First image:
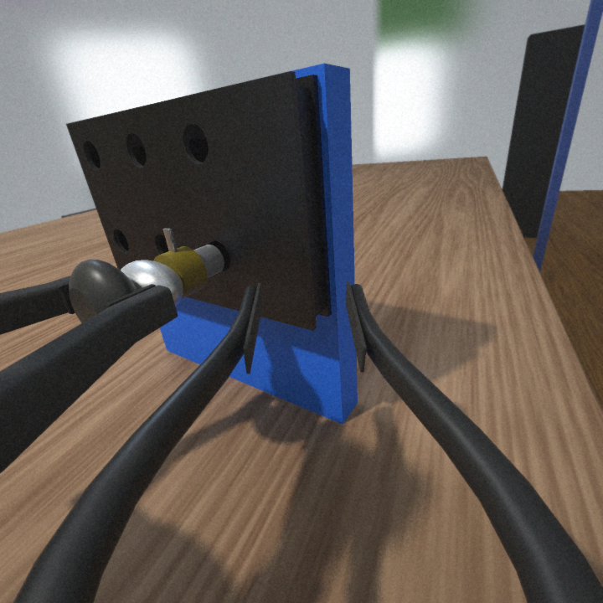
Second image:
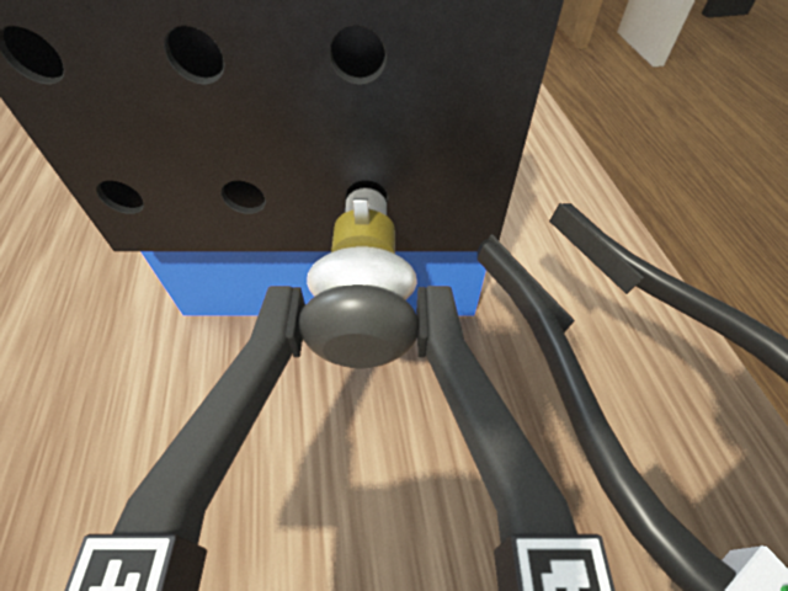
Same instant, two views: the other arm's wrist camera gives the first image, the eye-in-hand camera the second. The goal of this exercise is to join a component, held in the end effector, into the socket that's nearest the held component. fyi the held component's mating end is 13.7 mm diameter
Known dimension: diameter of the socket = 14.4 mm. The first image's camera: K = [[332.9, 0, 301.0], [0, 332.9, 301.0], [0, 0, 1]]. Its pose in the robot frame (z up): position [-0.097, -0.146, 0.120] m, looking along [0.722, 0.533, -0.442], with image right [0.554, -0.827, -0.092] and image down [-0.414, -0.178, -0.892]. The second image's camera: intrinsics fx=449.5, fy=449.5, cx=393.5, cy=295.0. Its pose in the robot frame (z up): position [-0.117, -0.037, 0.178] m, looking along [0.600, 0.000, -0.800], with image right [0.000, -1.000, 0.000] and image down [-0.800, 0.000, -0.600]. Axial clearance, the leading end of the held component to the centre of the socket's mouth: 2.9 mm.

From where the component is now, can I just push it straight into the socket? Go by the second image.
Yes. It's lined up and straight, so push it straight in.
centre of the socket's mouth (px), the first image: [218, 256]
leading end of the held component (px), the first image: [214, 258]
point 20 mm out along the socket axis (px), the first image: [184, 271]
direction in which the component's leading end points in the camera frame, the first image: [0.55, -0.41, 0.72]
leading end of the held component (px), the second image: [366, 203]
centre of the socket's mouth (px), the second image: [366, 197]
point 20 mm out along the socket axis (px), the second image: [364, 239]
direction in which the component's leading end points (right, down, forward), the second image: [0.00, -0.80, 0.60]
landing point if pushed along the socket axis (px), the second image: [366, 197]
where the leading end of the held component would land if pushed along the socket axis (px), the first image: [218, 256]
